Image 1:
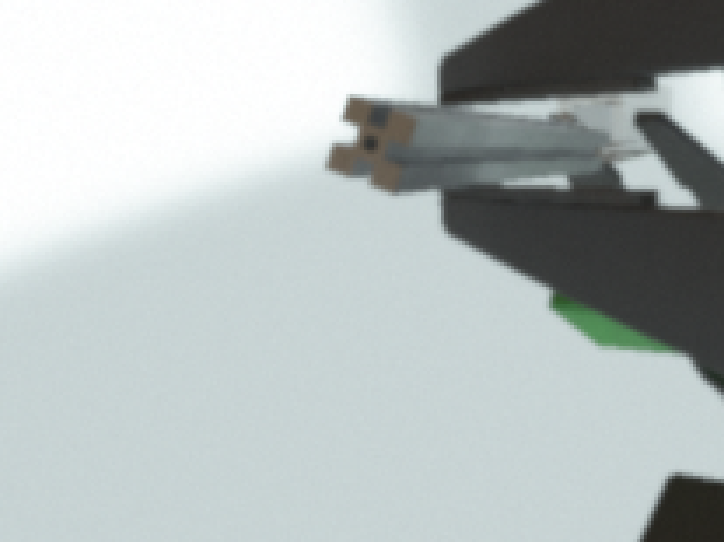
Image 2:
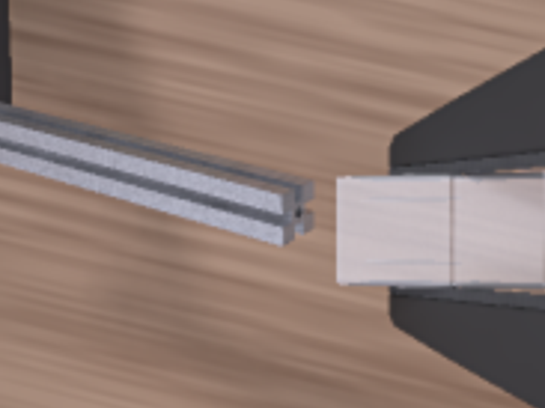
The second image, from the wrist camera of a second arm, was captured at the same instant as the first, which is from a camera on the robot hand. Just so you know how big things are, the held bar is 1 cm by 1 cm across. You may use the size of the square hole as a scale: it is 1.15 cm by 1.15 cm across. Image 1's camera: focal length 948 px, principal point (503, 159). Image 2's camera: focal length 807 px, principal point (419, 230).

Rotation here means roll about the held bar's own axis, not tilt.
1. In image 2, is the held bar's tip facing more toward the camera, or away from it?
Toward
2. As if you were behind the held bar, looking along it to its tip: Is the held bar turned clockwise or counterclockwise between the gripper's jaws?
Clockwise
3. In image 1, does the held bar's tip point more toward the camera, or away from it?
Away
